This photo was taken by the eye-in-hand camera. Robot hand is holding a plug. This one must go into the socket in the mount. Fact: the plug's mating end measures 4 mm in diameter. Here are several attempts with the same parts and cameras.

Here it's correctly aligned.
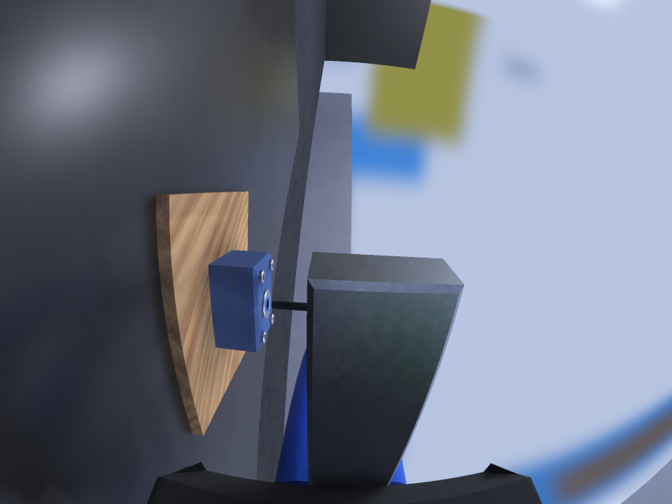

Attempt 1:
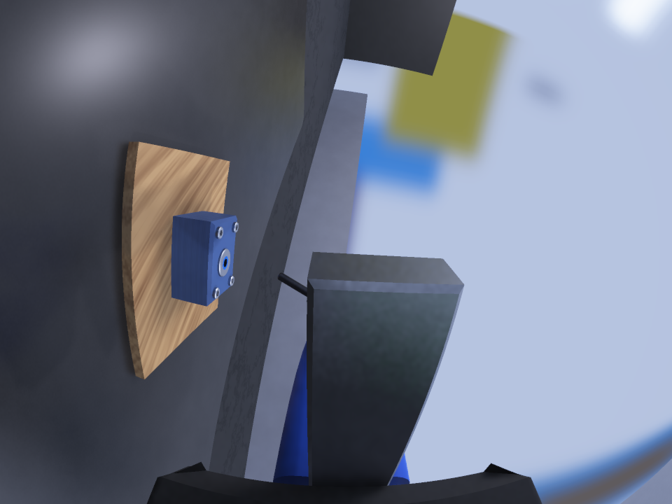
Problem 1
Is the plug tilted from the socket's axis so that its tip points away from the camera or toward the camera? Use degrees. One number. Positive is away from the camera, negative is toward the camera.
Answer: 1
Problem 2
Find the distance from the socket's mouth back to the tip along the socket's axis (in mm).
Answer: 28.5 mm
